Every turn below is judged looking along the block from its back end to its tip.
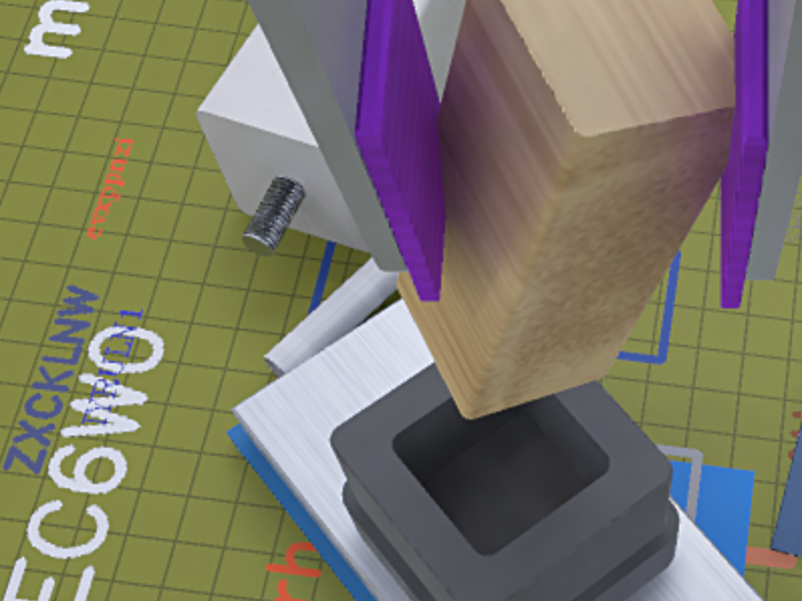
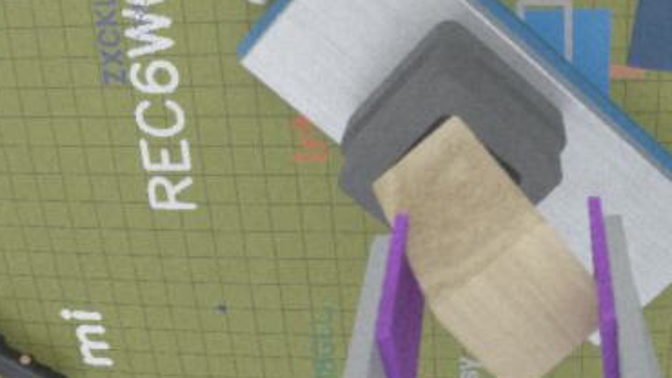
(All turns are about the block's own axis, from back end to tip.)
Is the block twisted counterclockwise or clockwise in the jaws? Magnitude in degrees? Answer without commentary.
Counterclockwise, 30°
